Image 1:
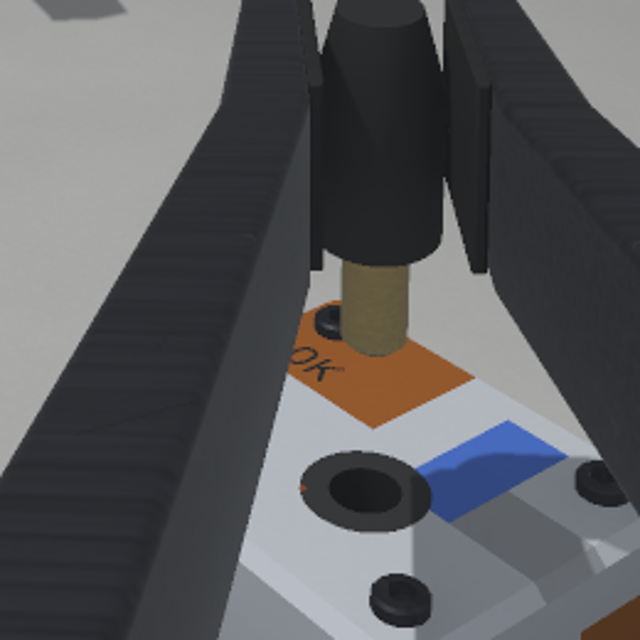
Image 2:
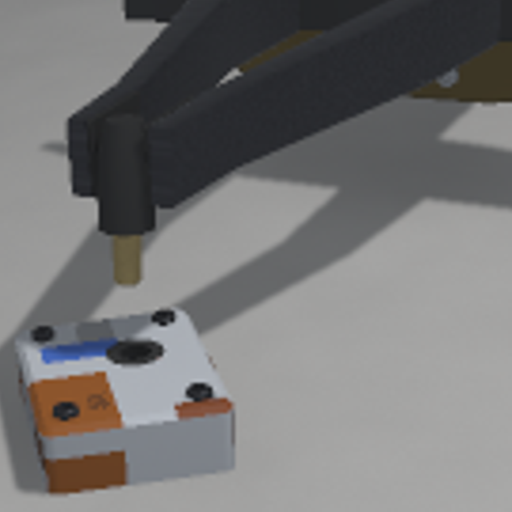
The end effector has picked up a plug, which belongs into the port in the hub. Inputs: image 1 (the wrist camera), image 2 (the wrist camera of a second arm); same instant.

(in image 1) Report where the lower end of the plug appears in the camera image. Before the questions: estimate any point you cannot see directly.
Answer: [373, 342]
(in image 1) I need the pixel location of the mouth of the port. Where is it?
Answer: [365, 490]
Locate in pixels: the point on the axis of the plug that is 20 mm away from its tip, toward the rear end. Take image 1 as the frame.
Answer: [377, 133]
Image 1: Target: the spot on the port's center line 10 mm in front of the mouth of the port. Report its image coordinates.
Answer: [366, 387]
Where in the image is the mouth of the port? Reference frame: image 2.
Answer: [134, 352]
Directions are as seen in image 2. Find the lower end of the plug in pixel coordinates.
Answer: [128, 283]
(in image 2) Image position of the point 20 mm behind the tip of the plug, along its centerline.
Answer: [126, 179]
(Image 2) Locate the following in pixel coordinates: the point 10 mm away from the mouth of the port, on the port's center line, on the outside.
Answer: [131, 305]
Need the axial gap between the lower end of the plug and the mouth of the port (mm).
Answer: 14
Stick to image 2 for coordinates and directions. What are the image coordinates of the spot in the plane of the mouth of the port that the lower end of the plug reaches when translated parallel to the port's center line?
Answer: [132, 351]
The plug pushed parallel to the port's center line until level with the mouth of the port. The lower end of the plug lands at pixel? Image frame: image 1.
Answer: [372, 492]
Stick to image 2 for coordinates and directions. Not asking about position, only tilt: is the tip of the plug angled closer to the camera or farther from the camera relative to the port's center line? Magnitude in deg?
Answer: 4.3 degrees closer
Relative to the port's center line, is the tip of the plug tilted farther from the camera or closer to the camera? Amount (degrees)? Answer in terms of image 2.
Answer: 4.3 degrees closer
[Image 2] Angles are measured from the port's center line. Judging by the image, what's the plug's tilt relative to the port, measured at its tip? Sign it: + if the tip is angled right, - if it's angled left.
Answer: -2.6°
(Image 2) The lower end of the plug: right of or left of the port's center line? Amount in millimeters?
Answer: 0 mm
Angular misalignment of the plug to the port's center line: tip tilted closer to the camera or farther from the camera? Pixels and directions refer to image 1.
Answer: Farther
